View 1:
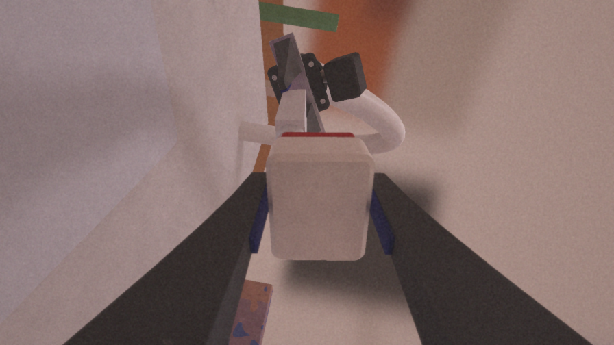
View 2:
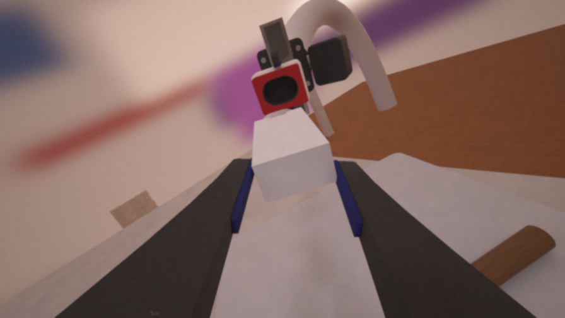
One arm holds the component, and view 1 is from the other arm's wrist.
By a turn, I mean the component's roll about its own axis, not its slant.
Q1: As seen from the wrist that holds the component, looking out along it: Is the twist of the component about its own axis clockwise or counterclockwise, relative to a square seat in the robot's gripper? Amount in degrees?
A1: 17° counterclockwise
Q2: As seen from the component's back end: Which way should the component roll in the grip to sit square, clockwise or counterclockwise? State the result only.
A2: Clockwise
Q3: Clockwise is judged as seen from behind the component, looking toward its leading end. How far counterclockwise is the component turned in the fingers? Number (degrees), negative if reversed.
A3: 17
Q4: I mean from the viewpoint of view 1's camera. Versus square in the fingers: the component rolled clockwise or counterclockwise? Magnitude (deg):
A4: 17° clockwise
